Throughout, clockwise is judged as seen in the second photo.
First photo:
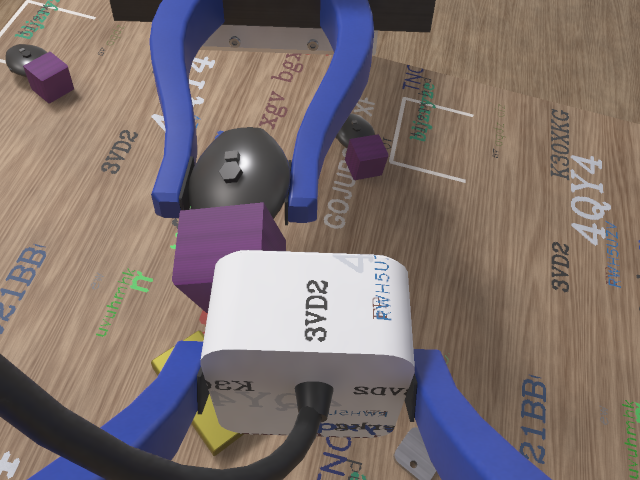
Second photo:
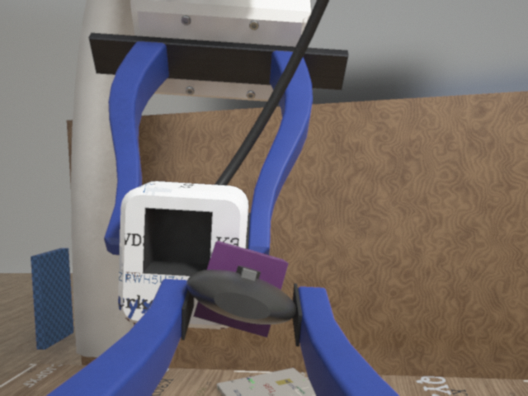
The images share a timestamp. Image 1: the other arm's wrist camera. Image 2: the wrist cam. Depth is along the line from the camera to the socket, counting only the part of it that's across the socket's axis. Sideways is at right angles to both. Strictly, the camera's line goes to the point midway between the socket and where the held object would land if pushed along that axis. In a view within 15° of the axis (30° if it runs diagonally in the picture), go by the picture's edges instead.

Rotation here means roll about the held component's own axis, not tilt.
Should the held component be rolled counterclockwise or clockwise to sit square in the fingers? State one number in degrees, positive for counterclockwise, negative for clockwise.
+12.8
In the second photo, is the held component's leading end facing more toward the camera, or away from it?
away
